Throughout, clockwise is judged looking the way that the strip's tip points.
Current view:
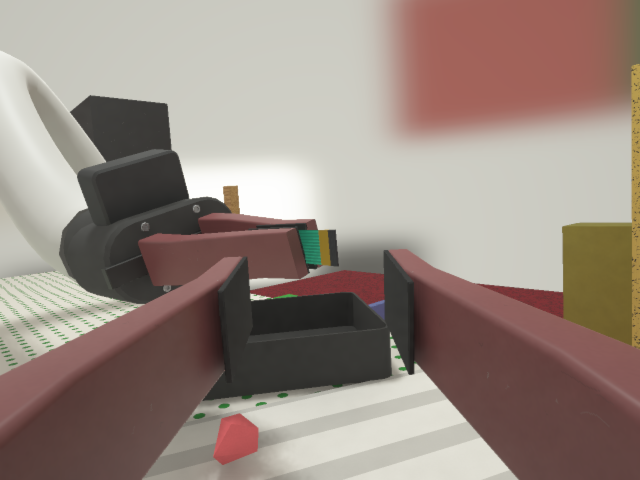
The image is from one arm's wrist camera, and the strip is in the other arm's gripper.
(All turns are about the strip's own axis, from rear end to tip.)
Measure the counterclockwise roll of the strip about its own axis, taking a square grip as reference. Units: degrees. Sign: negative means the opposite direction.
13
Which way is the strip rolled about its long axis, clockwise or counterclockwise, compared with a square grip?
counterclockwise
